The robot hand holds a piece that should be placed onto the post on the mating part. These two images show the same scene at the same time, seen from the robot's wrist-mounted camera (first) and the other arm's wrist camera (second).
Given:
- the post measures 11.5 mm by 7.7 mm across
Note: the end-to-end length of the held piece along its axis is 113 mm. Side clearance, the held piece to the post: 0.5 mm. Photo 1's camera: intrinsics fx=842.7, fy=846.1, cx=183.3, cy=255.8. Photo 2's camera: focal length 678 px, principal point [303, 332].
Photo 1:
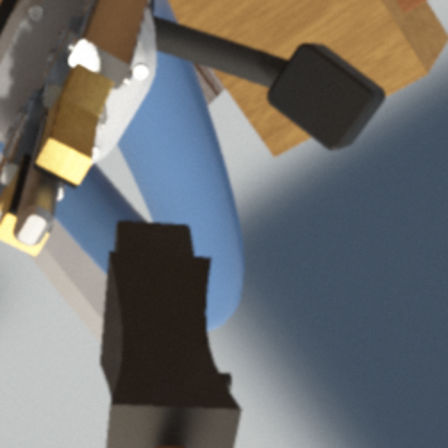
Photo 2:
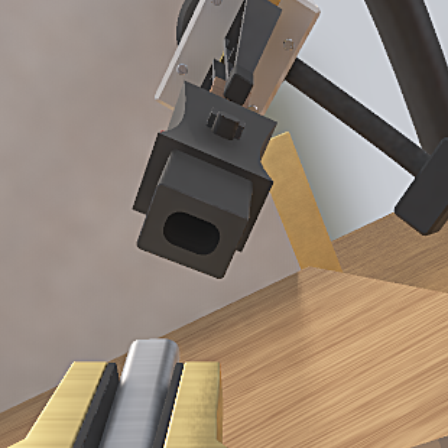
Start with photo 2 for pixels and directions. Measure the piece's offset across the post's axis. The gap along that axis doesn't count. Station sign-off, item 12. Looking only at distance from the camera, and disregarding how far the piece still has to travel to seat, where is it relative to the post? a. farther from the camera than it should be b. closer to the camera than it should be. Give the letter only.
b
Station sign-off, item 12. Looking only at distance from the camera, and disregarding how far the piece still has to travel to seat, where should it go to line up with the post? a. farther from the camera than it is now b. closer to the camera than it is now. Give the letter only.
a
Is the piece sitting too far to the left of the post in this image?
No
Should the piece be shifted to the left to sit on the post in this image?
Yes
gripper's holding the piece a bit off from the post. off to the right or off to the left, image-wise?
to the right
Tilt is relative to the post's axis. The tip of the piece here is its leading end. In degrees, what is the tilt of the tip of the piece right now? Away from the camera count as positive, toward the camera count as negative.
+2.6°
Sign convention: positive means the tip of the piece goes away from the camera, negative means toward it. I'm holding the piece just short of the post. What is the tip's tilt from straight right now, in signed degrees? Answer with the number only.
2.6
